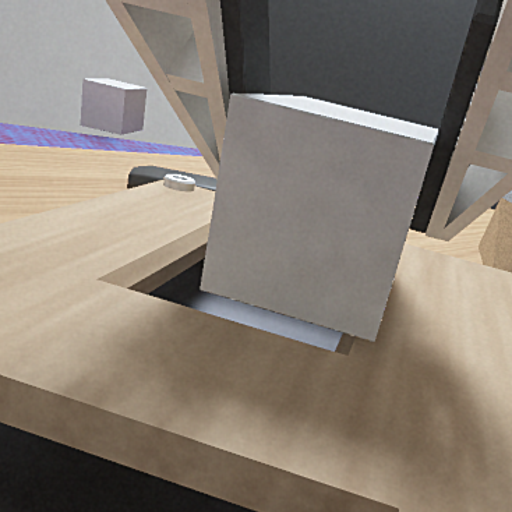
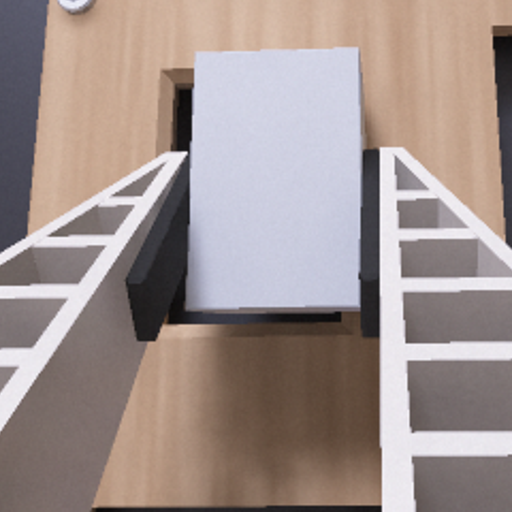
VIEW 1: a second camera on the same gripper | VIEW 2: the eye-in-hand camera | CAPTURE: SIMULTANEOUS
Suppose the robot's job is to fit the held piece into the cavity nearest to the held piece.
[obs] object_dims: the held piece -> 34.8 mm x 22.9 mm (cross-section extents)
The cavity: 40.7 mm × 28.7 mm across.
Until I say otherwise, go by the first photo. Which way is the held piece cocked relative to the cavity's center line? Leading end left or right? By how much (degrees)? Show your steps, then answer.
Leading end at (314, 278)
20 mm back along its center line: (347, 142)
If it were straight, that would be at (347, 142)
The difference has a component of 0.0 px right
At about 7.29 px/mm, that's 0.0 / 7.29 = 0.0 mm
Its back end leans asin(0.0 / 20) = 0° that way
Answer: 0 degrees
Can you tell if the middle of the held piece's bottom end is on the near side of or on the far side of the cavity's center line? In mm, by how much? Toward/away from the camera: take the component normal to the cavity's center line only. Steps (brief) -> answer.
The first photo: leading end at (314, 278), cavity at (269, 269)
The second photo: leading end at (296, 202), cavity at (251, 195)
Let g be the gap along the axis, d the offset away from the first photo's camera, and s the offset to the right in the first photo
s ≈ 7.0 mm
In the first photo it looks 0.1 mm out along the axis: 0.95 g + 0.31 d - 0.01 s = 0.1
In the second photo it looks -5.8 mm out along the axis: 0.24 g + 0.79 d - 0.56 s = -5.8
Solving: g = 1.1 mm, d = -2.7 mm
Answer: 2.7 mm to the near side
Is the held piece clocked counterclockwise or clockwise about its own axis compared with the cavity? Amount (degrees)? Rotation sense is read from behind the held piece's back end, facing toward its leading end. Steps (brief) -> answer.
Across its leading end, its midline runs from (243, 257) to (387, 299)
Matched to the cavity, that would run from (243, 257) to (387, 299)
So it's rolled about 0°
Answer: 0 degrees
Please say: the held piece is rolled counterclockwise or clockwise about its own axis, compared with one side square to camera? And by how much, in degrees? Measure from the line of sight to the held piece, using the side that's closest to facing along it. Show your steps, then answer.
Across its leading end, its midline runs from (243, 257) to (387, 299)
Square to the camera, that would run from (240, 260) to (388, 295)
So it's rolled about 8° clockwise
Answer: 8 degrees clockwise
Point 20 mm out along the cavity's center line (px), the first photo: (296, 136)
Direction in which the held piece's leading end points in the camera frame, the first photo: [-0.21, 0.89, 0.41]
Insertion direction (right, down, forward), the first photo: [-0.21, 0.89, 0.41]
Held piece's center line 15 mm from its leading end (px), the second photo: (283, 185)
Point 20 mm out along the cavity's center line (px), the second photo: (227, 171)
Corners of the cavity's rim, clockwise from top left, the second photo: (170, 79), (338, 75), (340, 322), (159, 324)
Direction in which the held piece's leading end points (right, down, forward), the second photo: [0.04, 0.25, 0.97]
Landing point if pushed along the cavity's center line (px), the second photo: (296, 203)
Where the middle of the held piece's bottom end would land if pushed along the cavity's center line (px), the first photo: (312, 284)
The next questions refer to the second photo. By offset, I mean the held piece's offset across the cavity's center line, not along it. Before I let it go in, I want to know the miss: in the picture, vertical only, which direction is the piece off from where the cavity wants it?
Down
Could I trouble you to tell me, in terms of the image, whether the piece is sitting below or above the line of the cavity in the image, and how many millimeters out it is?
Below, 1.3 mm
